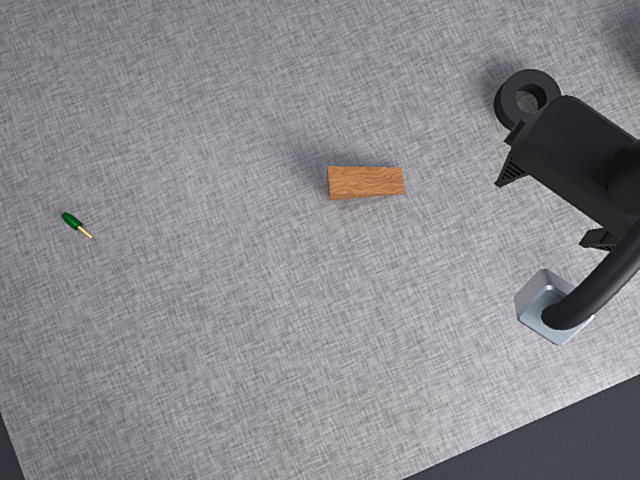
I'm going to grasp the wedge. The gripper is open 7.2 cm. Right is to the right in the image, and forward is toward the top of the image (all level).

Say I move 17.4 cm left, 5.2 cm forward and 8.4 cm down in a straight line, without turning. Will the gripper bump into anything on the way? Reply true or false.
false
